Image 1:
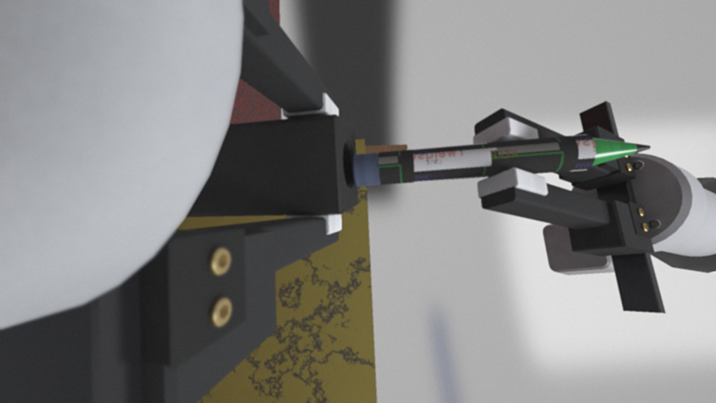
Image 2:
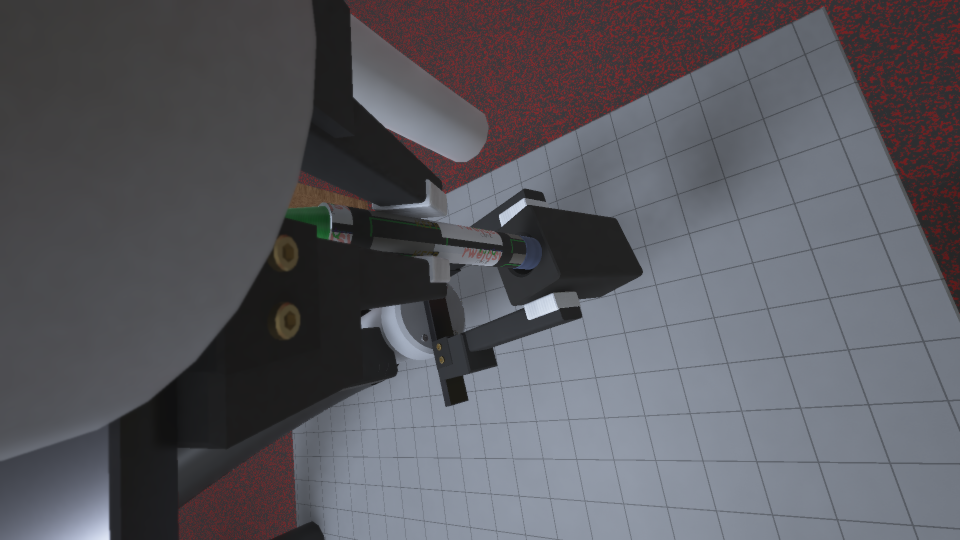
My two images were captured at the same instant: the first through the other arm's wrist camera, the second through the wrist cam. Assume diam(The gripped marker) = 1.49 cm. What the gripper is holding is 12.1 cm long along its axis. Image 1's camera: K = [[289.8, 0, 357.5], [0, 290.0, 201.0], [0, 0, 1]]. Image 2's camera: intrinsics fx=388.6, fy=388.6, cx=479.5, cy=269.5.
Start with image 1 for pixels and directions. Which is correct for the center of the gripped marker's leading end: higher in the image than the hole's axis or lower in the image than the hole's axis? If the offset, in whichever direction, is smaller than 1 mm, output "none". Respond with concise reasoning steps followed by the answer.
Leading end at (354, 170), hole at (349, 164)
Gap along the axis ≈ 0.6 mm
Pushed straight in, it lands at (352, 170)
Its miss has a component of 6.6 px toward the bottom of the picture
Scale that way ≈ 2.22 px/mm
Offset = 6.6 / 2.22 = 3.0 mm
Answer: Lower
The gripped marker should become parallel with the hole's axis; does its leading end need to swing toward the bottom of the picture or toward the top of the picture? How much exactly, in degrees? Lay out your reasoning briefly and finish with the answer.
Leading end at (354, 170)
50 mm back along its center line: (466, 161)
If it were straight, that would be at (467, 164)
The difference has a component of 3.1 px toward the top of the picture
At about 2.32 px/mm, that's 3.1 / 2.32 = 1.3 mm
Its back end leans asin(1.3 / 50) = 1° that way, so its leading end points toward the bottom of the picture
Answer: 1 degree up
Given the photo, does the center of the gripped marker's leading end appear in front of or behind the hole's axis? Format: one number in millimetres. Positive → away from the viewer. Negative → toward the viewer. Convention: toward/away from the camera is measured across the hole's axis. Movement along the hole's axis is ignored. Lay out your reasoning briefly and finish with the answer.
Image 1: leading end at (354, 170), hole at (349, 164)
Image 2: leading end at (530, 253), hole at (520, 254)
Let g be the gap along the axis, d the offset away from image 1's camera, and s the offset downward in image 1
s ≈ 3.0 mm
In image 1 it looks 2.0 mm out along the axis: 0.97 g + 0.23 d = 2.0
In image 2 it looks -4.5 mm out along the axis: 0.68 g - 0.63 d - 0.38 s = -4.5
Solving: g = 0.6 mm, d = 6.0 mm
Answer: 6.0
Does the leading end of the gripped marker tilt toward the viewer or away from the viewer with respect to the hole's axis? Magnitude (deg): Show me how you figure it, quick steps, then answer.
If it were straight, the gripped marker would be seen about 77° from end-on
It's seen about 81° from end-on
Its back end leans 81 - 77 = 4° away from the viewer, so its leading end points toward the viewer
Answer: 4 degrees toward
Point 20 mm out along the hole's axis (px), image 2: (490, 253)
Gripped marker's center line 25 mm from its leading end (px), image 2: (493, 249)
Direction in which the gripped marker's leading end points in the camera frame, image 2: [0.72, 0.05, 0.70]
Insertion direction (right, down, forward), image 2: [0.75, -0.01, 0.66]
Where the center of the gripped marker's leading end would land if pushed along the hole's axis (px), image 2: (531, 253)
